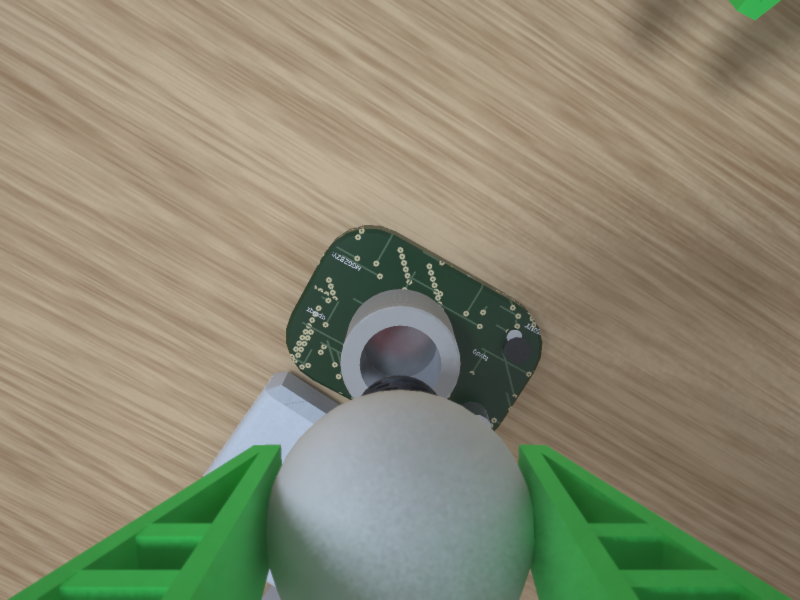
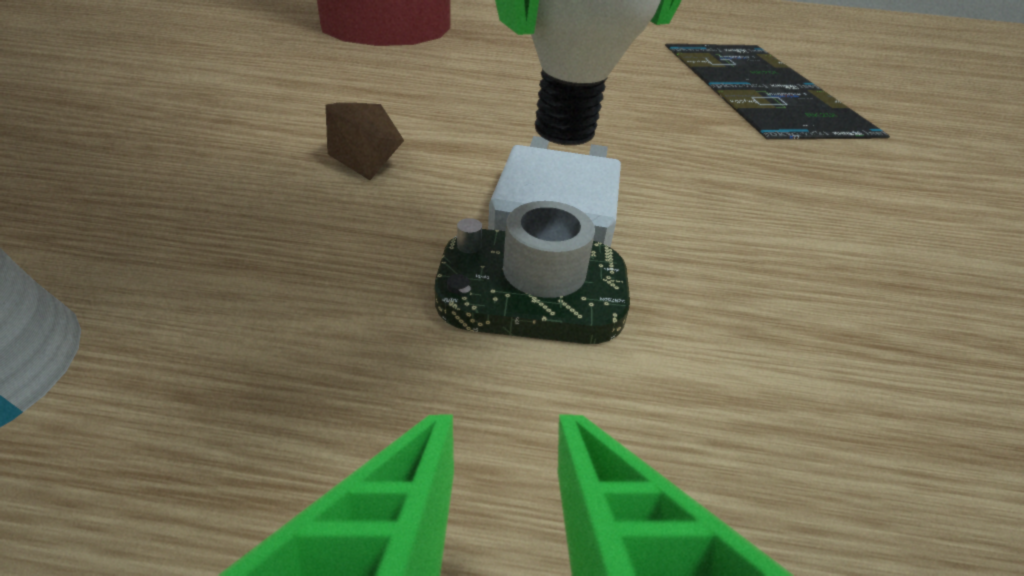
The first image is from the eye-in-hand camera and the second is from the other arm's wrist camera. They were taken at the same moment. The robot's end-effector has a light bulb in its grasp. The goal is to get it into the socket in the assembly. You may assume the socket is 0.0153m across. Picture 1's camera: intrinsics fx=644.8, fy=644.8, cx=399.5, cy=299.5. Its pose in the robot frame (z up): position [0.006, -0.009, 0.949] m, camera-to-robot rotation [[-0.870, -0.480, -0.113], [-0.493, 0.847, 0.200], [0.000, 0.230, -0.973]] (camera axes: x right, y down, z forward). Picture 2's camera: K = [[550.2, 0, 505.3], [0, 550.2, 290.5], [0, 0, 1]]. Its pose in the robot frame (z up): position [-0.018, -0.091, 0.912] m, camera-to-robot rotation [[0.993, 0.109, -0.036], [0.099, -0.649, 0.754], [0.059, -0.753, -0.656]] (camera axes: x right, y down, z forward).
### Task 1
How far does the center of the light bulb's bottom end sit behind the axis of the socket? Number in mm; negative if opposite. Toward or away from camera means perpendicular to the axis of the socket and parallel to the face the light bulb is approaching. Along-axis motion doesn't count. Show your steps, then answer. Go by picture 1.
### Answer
Picture 1: leading end at (399, 417), socket at (400, 364)
Picture 2: leading end at (564, 131), socket at (550, 223)
Let g be the gap along the axis, d the offset away from picture 1's camera, and s the offset to the right in picture 1
s ≈ -0.2 mm
In picture 1 it looks 7.9 mm out along the axis: 0.33 g + 0.95 d = 7.9
In picture 2 it looks 20.7 mm out along the axis: 0.83 g + 0.47 d - 0.29 s = 20.7
Solving: g = 25.1 mm, d = -0.4 mm
Answer: -0.4

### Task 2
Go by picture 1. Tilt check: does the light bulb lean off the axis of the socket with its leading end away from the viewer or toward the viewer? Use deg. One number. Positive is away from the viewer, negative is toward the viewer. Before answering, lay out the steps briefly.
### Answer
If it were straight, the light bulb would be seen about 24° from end-on
It's seen about 21° from end-on
Its back end leans 24 - 21 = 3° toward the viewer, so its leading end points away from the viewer
Answer: 3

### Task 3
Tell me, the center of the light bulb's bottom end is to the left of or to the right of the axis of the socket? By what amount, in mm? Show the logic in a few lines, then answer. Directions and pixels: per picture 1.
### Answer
Leading end at (399, 417), socket at (400, 364)
Gap along the axis ≈ 24.9 mm
Pushed straight in, it lands at (399, 363)
Its miss has a component of 1.0 px to the left
Scale that way ≈ 5.34 px/mm
Offset = 1.0 / 5.34 = 0.2 mm
Answer: 0.2 mm left

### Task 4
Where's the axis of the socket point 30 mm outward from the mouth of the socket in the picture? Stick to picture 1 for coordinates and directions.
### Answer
(400, 434)

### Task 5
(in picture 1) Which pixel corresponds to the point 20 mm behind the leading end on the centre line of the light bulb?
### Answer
(399, 477)

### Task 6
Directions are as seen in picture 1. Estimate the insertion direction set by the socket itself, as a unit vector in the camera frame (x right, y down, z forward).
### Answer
[0.00, -0.23, 0.97]

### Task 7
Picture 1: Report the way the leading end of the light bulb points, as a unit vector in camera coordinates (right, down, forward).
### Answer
[0.00, -0.18, 0.98]

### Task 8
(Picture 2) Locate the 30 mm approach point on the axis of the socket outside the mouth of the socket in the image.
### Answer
(566, 108)

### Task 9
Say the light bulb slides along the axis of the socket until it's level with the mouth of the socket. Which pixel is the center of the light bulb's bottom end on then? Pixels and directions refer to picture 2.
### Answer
(551, 224)

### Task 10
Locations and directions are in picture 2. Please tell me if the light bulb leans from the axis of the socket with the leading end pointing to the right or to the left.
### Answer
Left

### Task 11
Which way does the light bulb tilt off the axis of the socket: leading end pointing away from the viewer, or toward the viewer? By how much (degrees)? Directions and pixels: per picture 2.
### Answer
3° away

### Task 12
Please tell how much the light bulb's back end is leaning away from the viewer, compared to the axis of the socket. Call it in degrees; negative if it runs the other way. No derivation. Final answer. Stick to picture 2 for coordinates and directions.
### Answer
-3
